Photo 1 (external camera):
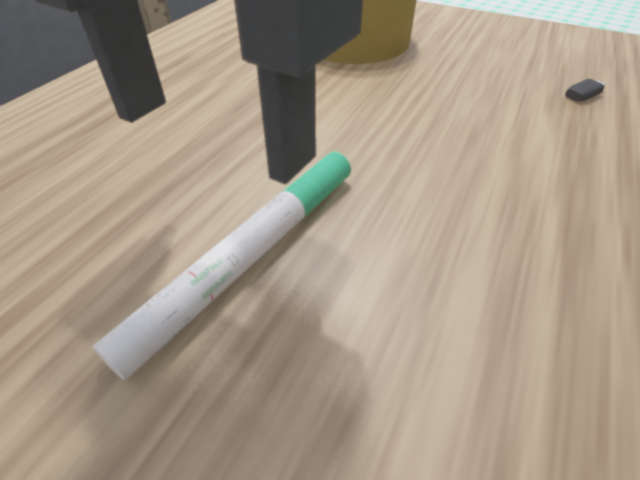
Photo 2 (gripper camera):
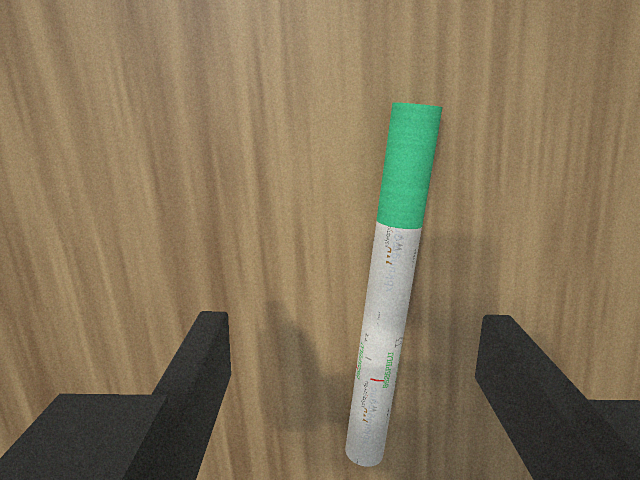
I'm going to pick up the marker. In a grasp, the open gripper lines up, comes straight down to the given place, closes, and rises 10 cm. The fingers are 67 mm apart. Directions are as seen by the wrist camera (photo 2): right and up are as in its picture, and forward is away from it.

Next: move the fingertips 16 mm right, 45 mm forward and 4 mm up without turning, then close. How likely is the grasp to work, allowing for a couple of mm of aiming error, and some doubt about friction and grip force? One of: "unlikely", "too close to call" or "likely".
too close to call
